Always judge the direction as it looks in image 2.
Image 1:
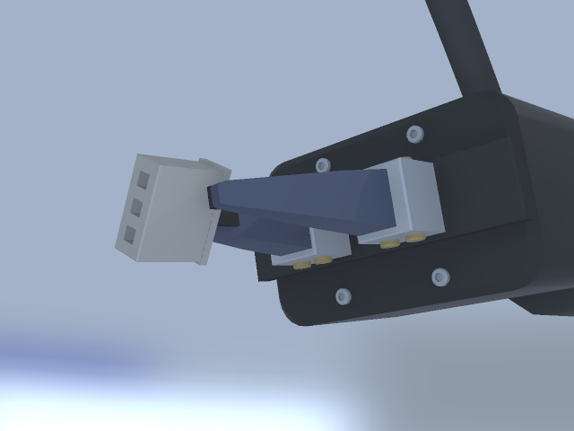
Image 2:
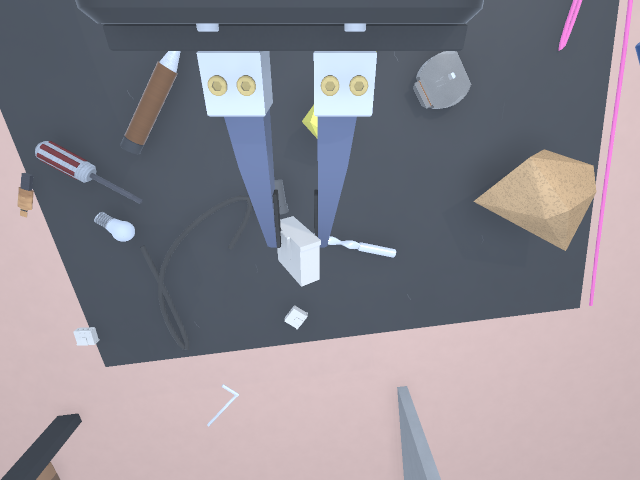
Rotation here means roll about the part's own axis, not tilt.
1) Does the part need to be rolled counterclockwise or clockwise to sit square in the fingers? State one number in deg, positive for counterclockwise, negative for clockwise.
-31.8
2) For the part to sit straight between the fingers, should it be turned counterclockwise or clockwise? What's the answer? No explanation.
clockwise
